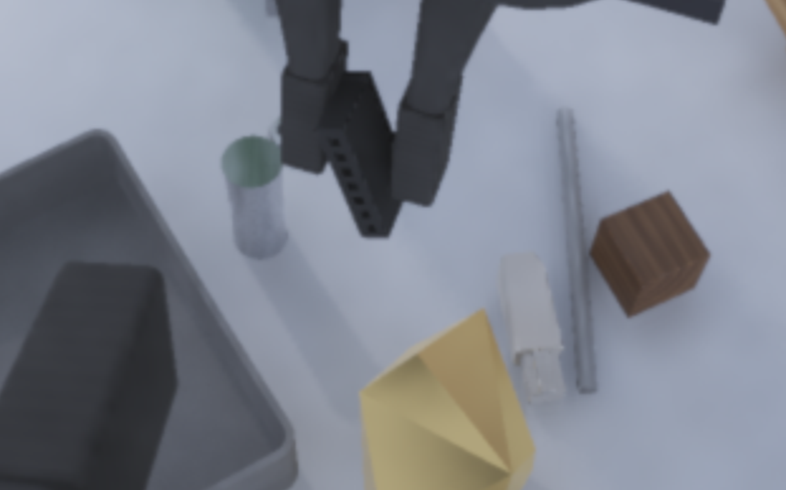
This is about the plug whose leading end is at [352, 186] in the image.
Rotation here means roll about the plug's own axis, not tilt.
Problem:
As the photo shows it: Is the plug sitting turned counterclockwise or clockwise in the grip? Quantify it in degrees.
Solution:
Counterclockwise, 21.0°
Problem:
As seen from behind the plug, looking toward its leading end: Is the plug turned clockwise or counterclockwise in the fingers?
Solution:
Clockwise
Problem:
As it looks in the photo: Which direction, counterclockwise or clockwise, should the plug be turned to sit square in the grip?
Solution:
Clockwise
